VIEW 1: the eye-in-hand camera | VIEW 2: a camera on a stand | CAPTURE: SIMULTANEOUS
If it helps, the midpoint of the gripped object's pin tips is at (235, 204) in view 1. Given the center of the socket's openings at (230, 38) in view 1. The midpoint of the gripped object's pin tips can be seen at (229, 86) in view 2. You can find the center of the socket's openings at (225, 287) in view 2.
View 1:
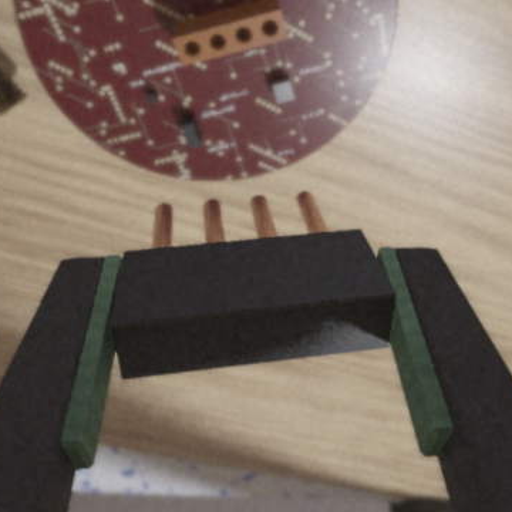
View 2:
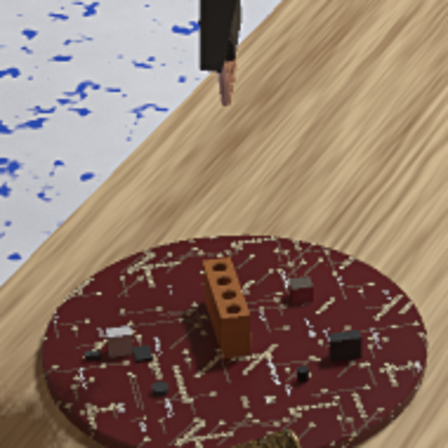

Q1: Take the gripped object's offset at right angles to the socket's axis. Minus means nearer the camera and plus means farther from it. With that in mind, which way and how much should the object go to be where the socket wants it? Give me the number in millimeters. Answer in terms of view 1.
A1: -3.7 mm
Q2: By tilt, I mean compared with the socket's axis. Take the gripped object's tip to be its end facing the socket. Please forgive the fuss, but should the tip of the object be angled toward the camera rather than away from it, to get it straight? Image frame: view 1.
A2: Yes
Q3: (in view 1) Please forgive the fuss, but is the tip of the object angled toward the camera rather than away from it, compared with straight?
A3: No
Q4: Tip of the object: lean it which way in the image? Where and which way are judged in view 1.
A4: Right
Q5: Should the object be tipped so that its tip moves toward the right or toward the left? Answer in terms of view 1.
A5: Its tip should move toward the right.
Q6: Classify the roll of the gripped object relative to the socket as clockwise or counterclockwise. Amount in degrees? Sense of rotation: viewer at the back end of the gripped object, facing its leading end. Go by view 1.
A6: 14° clockwise
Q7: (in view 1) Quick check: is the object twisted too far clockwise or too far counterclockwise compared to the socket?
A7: clockwise
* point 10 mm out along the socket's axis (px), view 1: (230, 51)
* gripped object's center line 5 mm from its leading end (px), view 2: (227, 70)
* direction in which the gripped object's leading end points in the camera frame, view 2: [0.07, 0.80, 0.59]
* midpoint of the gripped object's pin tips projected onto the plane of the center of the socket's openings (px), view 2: (237, 285)
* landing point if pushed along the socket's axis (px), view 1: (233, 50)
